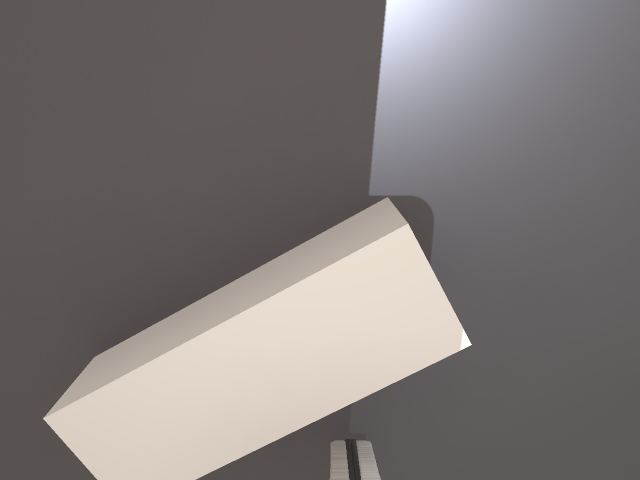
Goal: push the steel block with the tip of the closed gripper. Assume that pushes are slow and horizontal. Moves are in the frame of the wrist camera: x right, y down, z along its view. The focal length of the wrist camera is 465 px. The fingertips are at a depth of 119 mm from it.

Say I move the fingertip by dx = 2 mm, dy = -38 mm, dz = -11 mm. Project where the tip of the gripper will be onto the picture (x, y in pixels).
[361, 309]

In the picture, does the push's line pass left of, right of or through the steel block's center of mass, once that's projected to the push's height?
Right of it

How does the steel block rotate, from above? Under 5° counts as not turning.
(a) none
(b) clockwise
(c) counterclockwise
c
